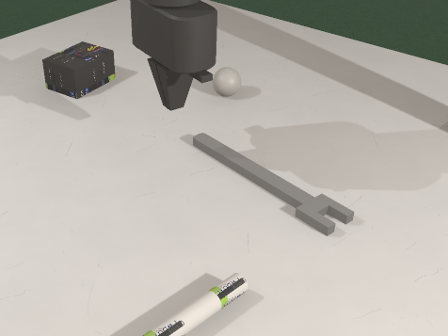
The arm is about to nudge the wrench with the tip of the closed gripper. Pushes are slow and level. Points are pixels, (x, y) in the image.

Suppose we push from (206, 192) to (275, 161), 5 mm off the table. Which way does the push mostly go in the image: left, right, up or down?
right

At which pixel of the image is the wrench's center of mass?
(268, 180)

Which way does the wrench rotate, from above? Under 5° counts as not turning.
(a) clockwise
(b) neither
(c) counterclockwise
a
